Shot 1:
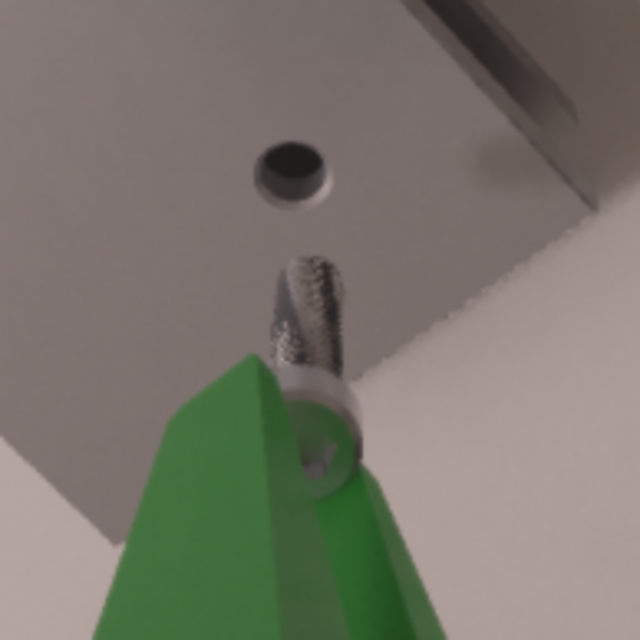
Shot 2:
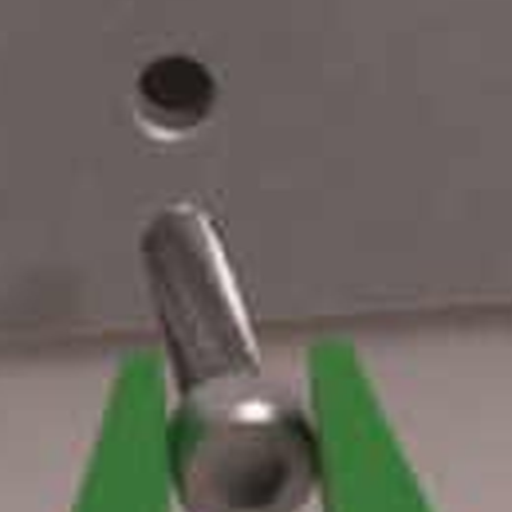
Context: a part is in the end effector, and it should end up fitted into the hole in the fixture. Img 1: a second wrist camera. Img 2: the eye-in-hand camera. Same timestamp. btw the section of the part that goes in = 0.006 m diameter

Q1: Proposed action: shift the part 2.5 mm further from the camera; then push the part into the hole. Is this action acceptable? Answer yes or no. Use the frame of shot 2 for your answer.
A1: No. That move goes the wrong way. Swing the part's back end 7 degrees to the left and 5 degrees nearer to the camera, pivoting on its leading end. Move the part 2.5 mm nearer to the camera. Then push it straight in.
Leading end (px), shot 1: [310, 285]
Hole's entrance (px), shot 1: [293, 175]
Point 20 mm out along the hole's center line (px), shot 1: [288, 289]
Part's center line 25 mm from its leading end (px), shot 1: [301, 422]
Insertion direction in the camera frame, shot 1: [0.05, -0.32, 0.94]
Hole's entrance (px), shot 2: [175, 96]
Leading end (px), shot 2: [180, 240]
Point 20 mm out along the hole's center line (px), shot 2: [177, 197]
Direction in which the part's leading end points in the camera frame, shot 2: [-0.14, -0.25, 0.96]
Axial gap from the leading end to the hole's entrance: 22.0 mm
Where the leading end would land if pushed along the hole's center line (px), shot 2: [177, 125]
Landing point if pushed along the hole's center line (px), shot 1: [313, 161]
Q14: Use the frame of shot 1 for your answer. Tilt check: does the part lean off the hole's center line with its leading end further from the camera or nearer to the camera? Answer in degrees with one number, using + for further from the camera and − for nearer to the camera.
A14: 9
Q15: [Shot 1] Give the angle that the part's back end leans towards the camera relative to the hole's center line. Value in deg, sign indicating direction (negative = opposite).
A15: 9
